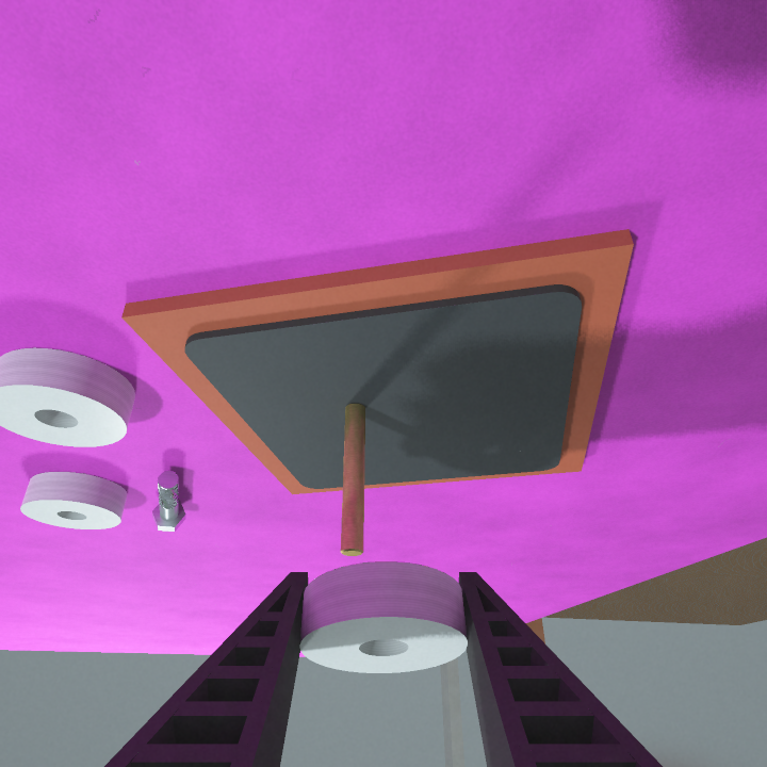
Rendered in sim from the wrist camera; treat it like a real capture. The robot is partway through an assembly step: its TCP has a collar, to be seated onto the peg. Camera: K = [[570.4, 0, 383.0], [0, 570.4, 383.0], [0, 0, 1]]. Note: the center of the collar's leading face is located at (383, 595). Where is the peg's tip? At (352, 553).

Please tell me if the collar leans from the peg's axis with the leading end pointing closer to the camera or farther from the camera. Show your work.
If it were straight, the collar would be seen about 79° from end-on
It's seen about 68° from end-on
Its rear end leans 79 - 68 = 11° closer to the camera, so its leading end points farther from the camera
=> Farther

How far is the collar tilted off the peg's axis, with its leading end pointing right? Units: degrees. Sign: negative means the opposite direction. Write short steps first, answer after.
Leading end at (383, 595)
10 mm back along its center line: (383, 638)
If it were straight, that would be at (383, 640)
The difference has a component of 0.3 px right
At about 4.3 px/mm, that's 0.3 / 4.3 = 0.1 mm
Its rear end leans asin(0.1 / 10) = 1° that way, so its leading end points left
=> -1

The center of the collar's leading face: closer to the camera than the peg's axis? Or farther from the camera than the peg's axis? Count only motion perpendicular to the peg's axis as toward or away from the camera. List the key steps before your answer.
Leading end at (383, 595), peg at (352, 553)
Gap along the axis ≈ 11.6 mm
Pushed straight on, it lands at (382, 547)
Its miss has a component of 5.9 px closer to the camera
Scale that way ≈ 1.06 px/mm
Offset = 5.9 / 1.06 = 5.6 mm
=> Closer

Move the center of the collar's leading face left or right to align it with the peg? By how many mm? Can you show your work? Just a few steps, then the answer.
Leading end at (383, 595), peg at (352, 553)
Gap along the axis ≈ 11.6 mm
Pushed straight on, it lands at (382, 547)
Its miss has a component of 30.8 px right
Scale that way ≈ 3.88 px/mm
Offset = 30.8 / 3.88 = 7.9 mm
=> 7.9 mm left

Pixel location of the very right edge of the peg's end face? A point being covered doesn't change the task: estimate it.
(362, 553)

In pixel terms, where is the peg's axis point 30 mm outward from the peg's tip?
(348, 682)

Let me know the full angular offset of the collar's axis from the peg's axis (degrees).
11
